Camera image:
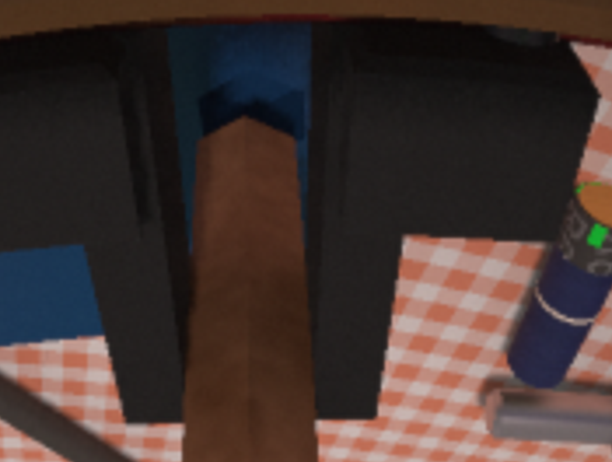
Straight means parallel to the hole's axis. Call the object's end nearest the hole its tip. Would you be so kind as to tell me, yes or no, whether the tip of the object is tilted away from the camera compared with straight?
Yes

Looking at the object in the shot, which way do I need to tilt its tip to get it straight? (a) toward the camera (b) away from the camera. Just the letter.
a

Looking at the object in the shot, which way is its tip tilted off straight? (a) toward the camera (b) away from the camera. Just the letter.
b
